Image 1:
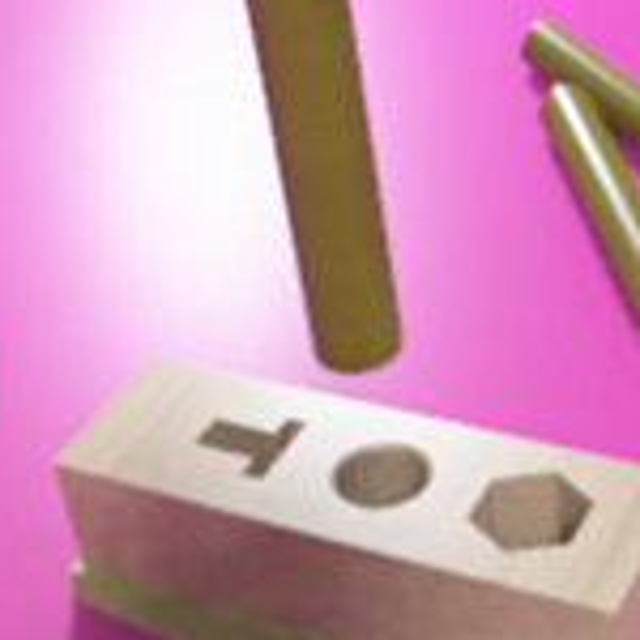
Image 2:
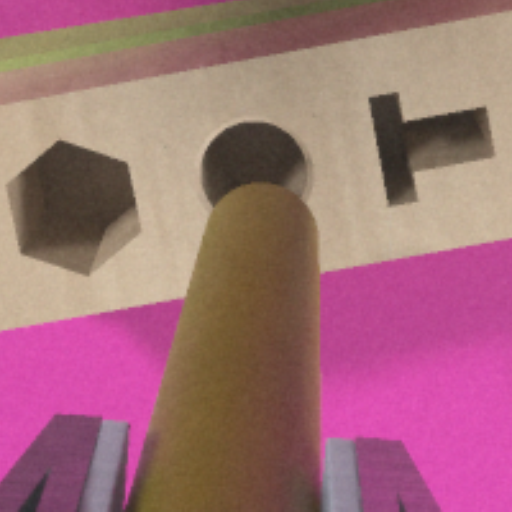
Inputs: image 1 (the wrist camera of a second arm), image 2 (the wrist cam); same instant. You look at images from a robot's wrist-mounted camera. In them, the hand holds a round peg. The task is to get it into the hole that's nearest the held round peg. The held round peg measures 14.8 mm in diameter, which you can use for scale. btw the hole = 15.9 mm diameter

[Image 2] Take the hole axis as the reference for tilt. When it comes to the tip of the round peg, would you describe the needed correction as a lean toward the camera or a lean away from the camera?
Toward
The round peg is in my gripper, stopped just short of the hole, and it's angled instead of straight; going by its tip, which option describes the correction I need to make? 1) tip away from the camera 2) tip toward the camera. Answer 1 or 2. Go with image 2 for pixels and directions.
2
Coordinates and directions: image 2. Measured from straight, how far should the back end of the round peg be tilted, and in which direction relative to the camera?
4°, away from the camera
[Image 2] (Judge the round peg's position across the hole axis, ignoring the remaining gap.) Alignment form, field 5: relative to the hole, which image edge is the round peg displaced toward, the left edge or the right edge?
Right edge
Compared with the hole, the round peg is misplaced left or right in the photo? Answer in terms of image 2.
Right
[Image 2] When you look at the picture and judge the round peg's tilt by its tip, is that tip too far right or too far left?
The tip is too far right.
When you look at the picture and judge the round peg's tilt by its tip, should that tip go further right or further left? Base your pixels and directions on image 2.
The tip should go further left.
